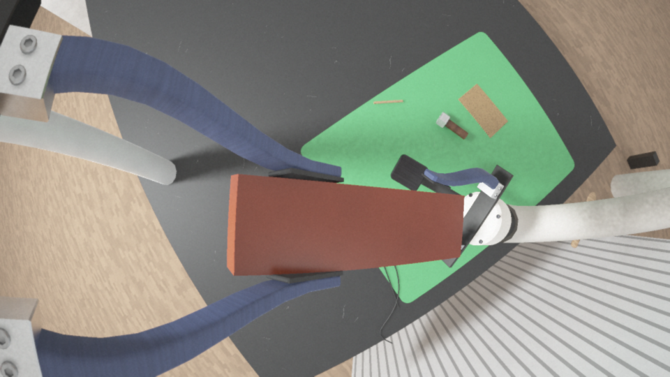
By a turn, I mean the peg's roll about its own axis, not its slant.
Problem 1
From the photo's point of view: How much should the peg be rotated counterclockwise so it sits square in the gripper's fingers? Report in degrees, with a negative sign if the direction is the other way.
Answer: +6

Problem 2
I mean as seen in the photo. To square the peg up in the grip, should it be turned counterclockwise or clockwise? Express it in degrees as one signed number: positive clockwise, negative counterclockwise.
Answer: -6

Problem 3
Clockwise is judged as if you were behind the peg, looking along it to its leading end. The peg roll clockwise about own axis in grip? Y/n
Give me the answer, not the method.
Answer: yes

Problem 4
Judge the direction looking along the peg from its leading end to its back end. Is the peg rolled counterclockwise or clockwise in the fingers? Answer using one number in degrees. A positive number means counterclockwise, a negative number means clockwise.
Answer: +6

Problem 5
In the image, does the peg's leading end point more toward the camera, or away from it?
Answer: away
